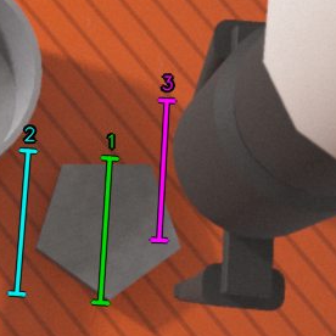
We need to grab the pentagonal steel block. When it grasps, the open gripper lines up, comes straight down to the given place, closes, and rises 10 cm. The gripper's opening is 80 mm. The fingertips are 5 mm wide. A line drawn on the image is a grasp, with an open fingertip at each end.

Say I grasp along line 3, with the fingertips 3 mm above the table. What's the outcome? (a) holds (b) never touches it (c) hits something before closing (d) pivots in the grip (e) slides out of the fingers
c
